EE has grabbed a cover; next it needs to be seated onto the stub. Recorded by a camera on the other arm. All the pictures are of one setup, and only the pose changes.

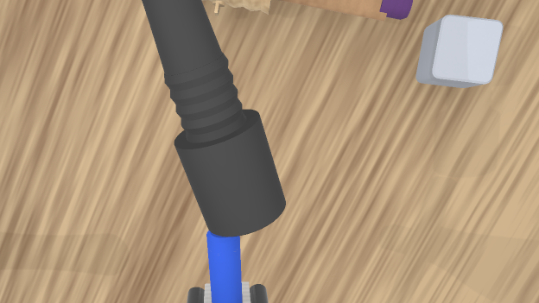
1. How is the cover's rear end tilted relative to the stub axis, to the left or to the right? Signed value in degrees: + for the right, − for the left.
-16
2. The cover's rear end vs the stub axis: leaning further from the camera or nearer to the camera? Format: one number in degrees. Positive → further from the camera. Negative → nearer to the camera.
2
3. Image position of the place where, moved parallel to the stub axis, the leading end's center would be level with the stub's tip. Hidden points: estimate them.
(246, 231)

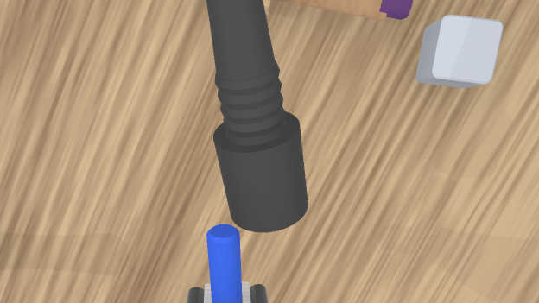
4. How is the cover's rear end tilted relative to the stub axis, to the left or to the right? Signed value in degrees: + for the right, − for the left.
-8
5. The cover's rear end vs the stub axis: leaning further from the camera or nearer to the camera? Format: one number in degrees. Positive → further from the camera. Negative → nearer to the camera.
-7
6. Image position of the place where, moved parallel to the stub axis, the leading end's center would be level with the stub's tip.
(269, 217)

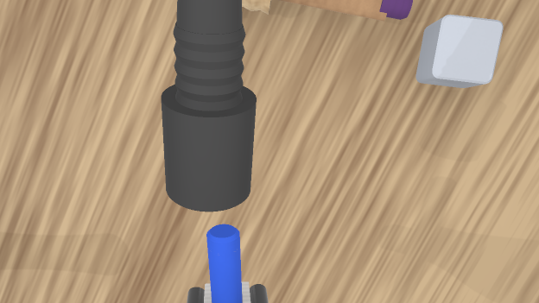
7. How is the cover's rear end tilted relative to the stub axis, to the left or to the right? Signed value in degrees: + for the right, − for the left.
4
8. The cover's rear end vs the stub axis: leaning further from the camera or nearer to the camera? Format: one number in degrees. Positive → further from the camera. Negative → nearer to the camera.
-6
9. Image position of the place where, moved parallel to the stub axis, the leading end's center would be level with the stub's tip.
(211, 231)

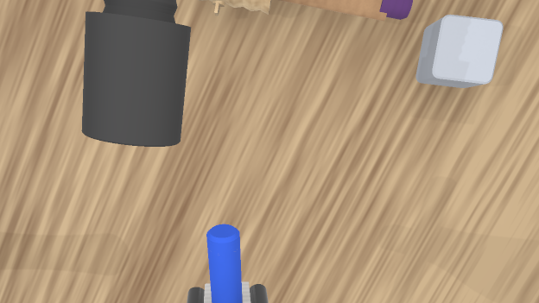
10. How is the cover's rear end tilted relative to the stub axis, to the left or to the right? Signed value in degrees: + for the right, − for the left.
11
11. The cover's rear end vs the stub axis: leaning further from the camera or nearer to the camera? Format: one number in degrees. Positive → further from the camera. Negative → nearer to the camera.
12
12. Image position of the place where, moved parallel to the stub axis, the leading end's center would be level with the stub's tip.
(149, 250)
